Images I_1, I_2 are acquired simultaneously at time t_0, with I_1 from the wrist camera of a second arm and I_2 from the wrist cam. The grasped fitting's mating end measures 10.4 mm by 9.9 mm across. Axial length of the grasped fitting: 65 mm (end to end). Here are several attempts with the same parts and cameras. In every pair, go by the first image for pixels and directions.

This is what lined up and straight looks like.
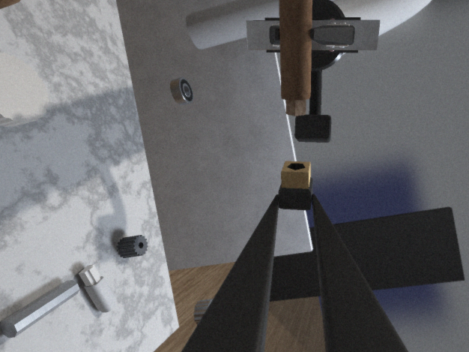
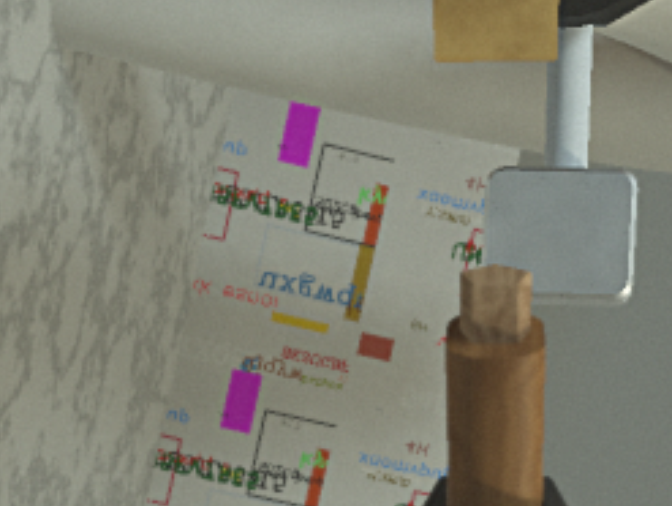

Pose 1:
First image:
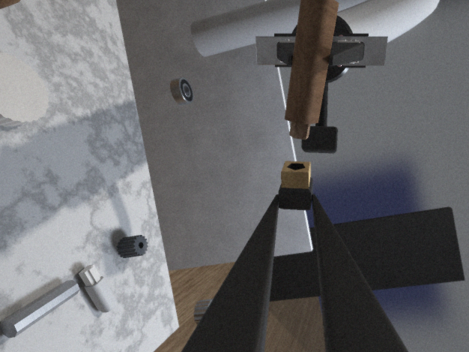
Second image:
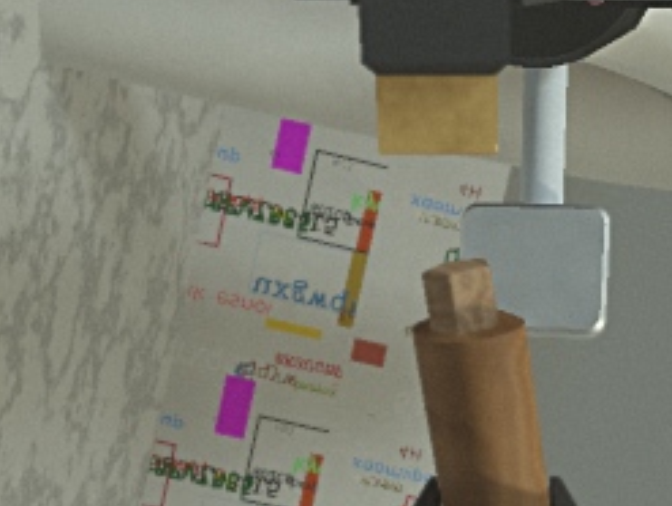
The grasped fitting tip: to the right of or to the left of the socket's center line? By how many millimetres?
1.5 mm right

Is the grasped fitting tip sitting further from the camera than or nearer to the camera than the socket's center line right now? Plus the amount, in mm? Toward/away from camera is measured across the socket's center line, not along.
4.2 mm nearer

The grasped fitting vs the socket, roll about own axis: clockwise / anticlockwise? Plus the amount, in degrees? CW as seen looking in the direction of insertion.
25.7° clockwise
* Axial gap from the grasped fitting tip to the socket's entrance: 18.5 mm

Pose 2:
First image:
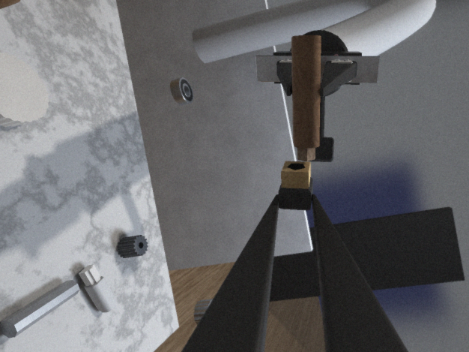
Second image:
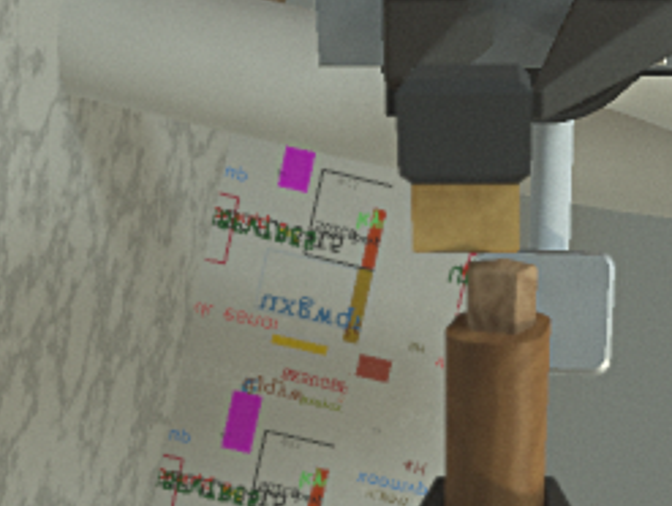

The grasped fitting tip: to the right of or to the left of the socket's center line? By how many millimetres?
5.5 mm right

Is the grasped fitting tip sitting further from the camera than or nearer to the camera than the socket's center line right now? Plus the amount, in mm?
6.3 mm further

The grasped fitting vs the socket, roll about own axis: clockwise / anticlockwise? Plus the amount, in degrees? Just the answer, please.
10.5° anticlockwise
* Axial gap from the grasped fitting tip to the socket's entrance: 2.2 mm

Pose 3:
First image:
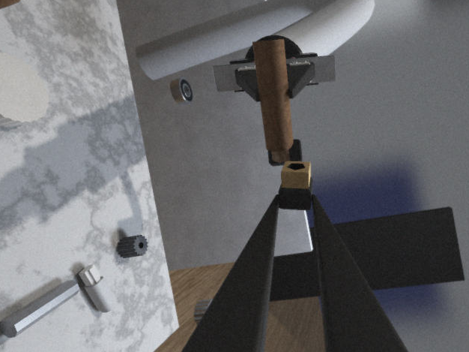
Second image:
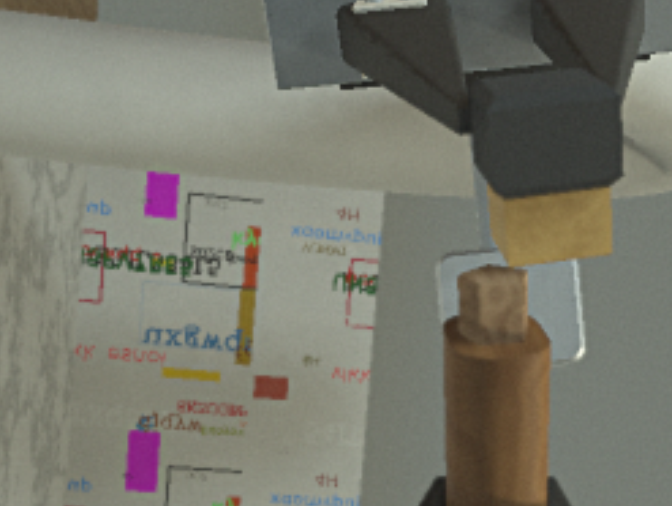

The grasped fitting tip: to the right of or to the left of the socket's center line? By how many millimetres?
8.5 mm left

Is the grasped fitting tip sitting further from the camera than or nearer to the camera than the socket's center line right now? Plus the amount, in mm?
9.3 mm further

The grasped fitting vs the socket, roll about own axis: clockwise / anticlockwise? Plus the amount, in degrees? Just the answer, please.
2.5° clockwise
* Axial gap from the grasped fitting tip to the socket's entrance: 0.6 mm

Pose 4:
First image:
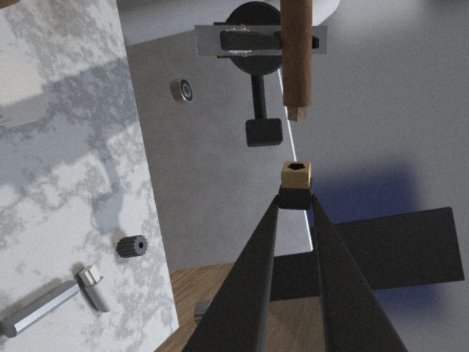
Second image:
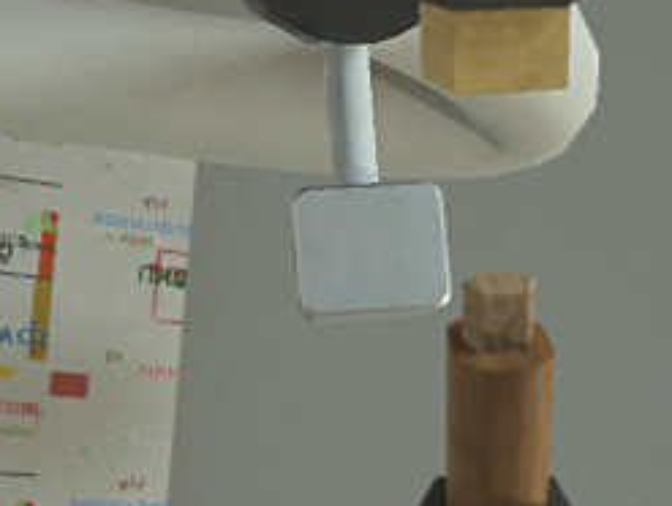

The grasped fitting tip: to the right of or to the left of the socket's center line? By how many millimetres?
0.4 mm right

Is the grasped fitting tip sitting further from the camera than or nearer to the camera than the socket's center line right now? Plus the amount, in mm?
3.4 mm further

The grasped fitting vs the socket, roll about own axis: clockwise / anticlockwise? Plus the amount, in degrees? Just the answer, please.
8.4° anticlockwise
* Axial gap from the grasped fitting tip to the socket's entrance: 26.4 mm
